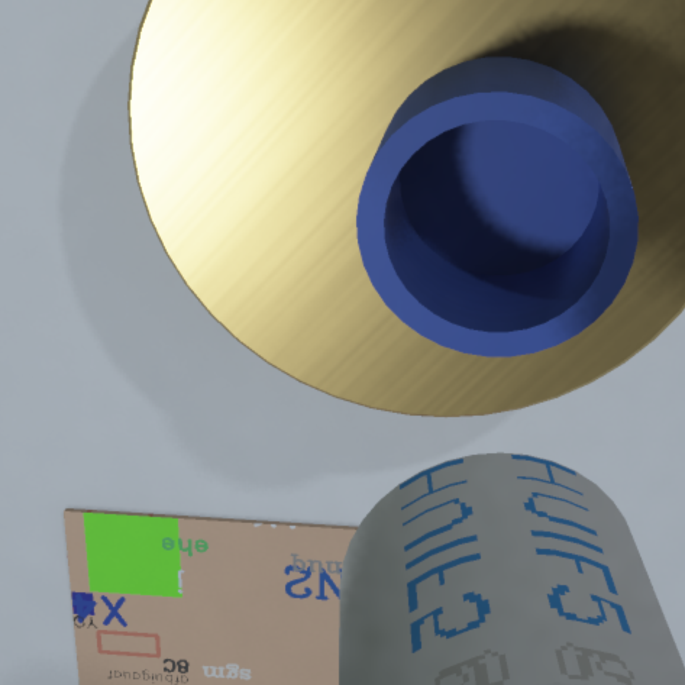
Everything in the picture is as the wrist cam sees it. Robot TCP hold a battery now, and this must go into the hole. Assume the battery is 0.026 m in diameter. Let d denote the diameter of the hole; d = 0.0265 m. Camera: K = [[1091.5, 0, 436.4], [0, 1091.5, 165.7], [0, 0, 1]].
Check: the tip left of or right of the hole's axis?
Right
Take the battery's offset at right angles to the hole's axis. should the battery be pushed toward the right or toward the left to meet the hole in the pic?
toward the left
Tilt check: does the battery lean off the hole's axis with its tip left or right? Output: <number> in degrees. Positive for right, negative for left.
-8.6
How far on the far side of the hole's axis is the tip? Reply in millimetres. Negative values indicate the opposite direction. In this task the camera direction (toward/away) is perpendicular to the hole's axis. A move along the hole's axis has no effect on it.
18
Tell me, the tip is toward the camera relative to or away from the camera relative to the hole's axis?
Away
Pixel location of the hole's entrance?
[496, 229]
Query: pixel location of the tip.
[489, 581]
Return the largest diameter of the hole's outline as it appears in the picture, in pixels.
226 px
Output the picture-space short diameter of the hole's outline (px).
210 px
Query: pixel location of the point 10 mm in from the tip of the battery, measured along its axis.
[505, 665]
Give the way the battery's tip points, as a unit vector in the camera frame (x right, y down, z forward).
[-0.08, -0.30, 0.95]
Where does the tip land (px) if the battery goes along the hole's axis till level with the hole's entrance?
[498, 366]
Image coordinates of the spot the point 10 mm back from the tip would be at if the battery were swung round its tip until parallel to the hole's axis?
[486, 664]
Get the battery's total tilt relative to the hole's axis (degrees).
8.6 degrees
